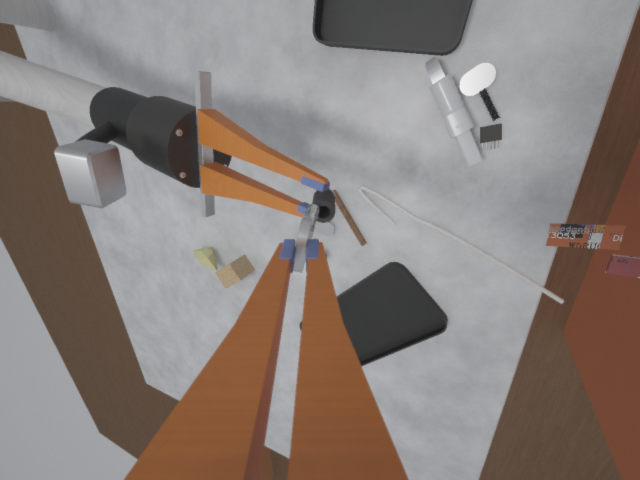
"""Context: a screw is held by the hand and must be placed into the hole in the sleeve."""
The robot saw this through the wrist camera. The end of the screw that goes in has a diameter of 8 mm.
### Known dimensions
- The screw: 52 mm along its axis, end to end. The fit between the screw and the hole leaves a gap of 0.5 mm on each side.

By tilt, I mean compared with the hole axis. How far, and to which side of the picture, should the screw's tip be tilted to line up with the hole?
4° to the left
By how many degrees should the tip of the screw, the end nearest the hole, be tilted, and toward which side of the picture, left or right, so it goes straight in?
4° to the left
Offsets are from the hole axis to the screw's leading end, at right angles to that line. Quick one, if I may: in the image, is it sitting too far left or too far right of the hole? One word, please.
left
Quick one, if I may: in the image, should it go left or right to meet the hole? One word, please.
right
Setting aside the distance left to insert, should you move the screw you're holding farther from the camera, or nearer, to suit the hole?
Farther
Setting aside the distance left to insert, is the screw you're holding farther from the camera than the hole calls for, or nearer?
Nearer
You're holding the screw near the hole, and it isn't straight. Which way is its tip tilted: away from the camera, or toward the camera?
toward
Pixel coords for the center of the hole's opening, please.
(323, 212)
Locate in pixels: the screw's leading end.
(313, 209)
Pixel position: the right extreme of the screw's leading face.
(319, 210)
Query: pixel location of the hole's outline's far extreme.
(322, 218)
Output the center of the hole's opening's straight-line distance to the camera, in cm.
18.7 cm
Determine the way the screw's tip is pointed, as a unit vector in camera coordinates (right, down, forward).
[0.10, -0.54, 0.83]
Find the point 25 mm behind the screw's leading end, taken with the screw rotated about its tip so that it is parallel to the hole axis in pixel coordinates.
(310, 227)
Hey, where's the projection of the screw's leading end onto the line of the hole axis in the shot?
(323, 213)
